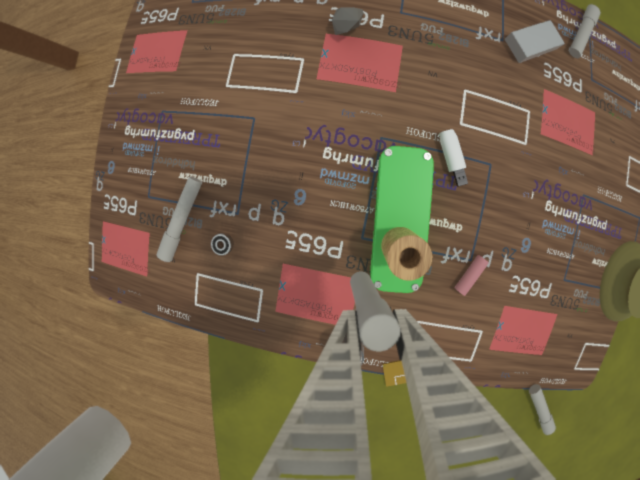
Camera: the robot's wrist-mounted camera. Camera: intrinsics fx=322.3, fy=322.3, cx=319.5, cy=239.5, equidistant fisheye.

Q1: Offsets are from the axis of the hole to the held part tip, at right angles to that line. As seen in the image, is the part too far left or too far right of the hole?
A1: Too far left
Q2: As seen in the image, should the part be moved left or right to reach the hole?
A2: Right
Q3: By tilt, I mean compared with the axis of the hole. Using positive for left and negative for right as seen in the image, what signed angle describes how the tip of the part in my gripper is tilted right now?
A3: 5°
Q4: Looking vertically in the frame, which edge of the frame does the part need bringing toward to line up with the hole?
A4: The top edge
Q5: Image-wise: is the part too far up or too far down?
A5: Too far down
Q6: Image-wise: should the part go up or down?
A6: Up
